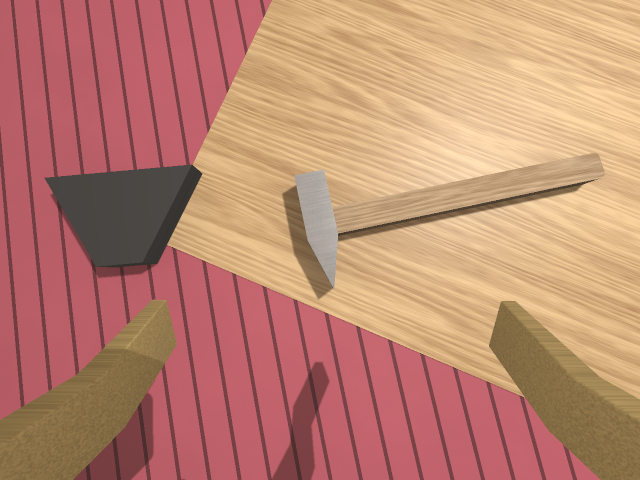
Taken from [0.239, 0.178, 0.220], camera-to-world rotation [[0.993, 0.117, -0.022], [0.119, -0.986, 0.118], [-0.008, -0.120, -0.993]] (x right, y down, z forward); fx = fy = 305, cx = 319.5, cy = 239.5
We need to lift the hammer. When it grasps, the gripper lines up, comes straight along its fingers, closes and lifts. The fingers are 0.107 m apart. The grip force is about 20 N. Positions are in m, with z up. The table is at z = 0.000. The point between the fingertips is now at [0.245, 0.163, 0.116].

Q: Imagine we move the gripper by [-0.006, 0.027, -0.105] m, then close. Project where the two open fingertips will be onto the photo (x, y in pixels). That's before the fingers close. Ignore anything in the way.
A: [245, 259] and [401, 259]

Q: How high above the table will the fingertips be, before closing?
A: 0.011 m

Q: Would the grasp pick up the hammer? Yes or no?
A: Yes
